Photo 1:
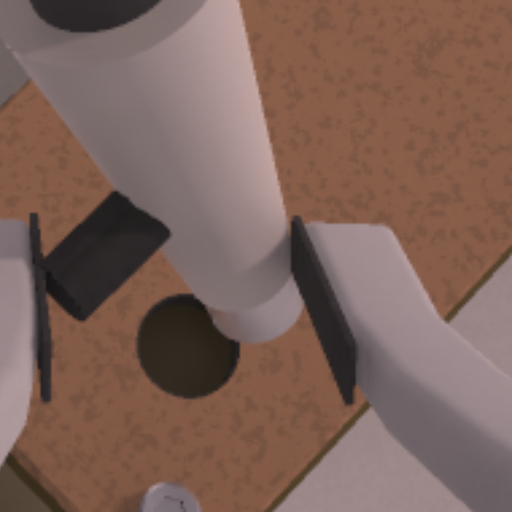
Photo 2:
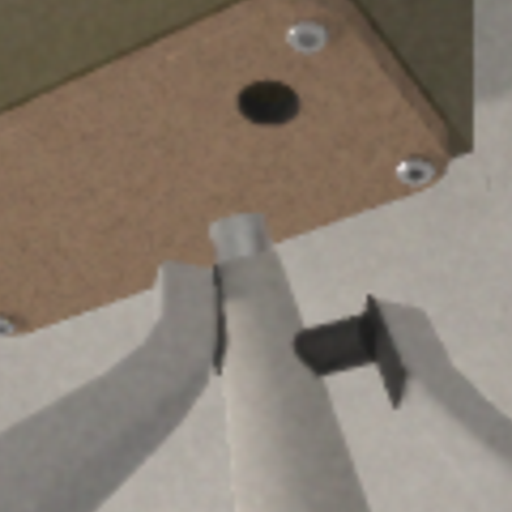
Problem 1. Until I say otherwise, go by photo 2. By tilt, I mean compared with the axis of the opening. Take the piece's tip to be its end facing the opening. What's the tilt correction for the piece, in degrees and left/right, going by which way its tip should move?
17° right

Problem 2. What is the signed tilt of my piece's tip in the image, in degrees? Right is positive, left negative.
-17°

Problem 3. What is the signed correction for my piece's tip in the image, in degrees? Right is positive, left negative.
17°

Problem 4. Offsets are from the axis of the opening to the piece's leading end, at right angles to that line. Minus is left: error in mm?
-3 mm

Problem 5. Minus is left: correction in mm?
3 mm

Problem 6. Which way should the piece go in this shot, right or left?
It should go right.

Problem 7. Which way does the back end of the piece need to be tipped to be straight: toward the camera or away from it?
The back end needs to be tipped toward the camera.

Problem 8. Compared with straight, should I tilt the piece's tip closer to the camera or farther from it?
Farther from the camera.
